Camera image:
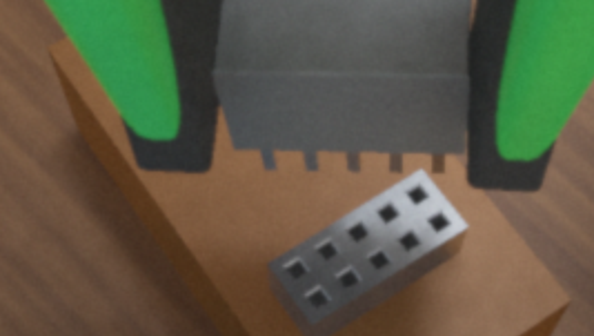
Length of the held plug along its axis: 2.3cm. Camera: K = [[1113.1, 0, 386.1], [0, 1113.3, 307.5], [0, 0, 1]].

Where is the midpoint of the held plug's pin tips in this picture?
(355, 148)

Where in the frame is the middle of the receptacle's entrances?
(368, 244)

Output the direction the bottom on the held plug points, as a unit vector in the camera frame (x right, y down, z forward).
[0.03, 0.41, 0.91]

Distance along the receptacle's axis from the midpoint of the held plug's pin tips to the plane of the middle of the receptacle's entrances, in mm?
19 mm

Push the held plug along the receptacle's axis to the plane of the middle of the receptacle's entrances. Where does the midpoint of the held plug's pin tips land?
(350, 217)

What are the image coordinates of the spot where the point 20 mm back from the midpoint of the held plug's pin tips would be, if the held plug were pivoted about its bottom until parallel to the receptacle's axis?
(362, 54)

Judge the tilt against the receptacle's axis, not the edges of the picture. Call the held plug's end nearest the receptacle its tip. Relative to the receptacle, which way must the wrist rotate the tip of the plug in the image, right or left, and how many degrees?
Left, 6 degrees

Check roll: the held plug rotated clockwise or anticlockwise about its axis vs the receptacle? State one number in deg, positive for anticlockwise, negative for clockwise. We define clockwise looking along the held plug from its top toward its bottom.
-38

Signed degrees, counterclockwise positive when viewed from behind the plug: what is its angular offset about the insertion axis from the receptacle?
-38

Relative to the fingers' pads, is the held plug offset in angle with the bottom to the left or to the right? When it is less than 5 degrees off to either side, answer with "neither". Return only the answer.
neither

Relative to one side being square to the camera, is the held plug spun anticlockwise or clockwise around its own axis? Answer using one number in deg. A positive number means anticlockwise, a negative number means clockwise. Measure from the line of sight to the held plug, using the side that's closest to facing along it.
-9

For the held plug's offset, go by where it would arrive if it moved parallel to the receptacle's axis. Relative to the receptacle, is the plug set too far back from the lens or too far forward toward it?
Too far back from the lens, 4 mm.
